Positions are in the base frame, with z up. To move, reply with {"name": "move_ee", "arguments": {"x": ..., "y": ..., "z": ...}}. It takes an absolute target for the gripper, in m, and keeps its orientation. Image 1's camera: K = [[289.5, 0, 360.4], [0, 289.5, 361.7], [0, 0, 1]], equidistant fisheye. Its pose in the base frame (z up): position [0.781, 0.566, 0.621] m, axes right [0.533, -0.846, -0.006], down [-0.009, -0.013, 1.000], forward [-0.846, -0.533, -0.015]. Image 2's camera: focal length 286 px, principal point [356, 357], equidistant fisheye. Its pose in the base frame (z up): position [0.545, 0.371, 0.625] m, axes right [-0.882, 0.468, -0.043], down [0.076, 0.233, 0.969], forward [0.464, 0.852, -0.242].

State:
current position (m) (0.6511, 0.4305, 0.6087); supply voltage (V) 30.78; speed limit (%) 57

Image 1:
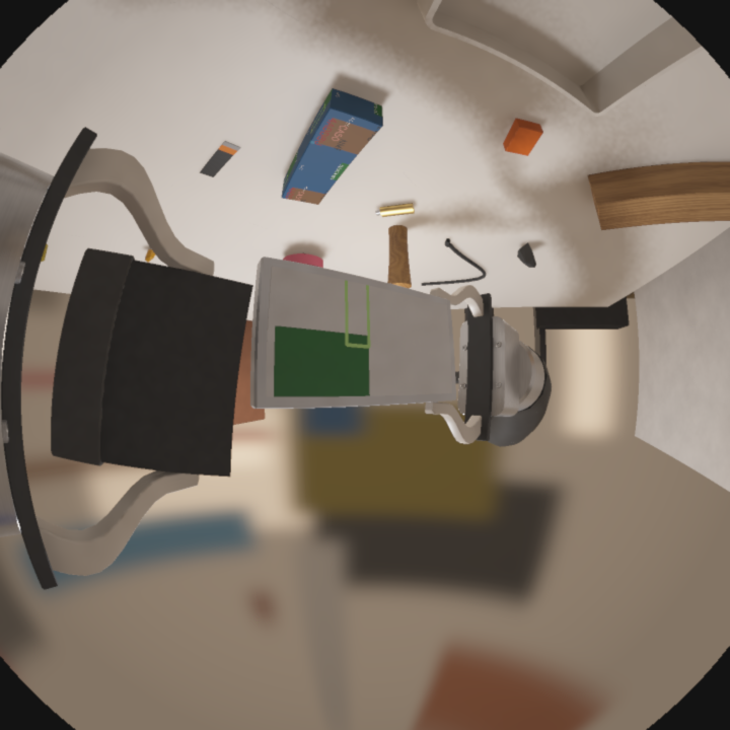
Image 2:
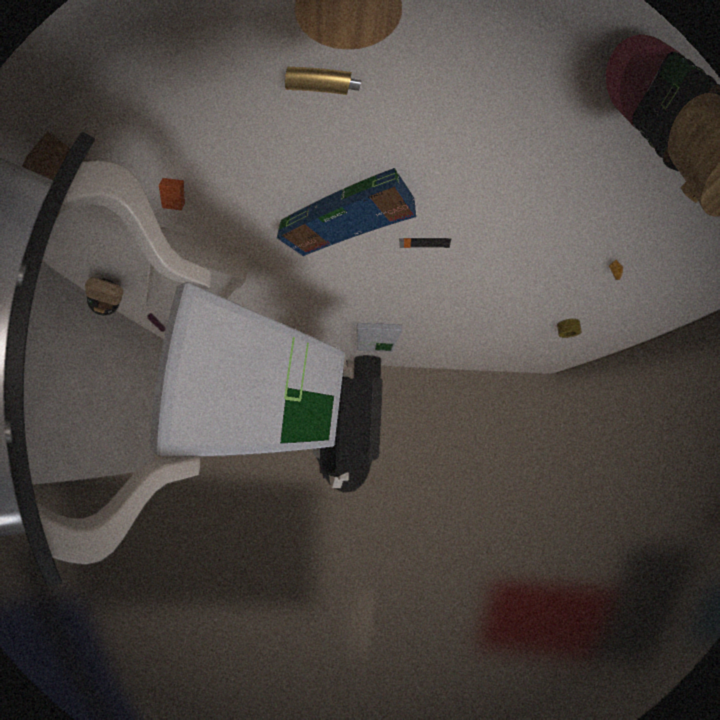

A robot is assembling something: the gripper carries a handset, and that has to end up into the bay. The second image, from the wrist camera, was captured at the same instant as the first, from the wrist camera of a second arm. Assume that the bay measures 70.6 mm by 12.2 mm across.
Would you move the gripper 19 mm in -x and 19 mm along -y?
{"name": "move_ee", "arguments": {"x": 0.6321, "y": 0.4115, "z": 0.6087}}

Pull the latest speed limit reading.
57%
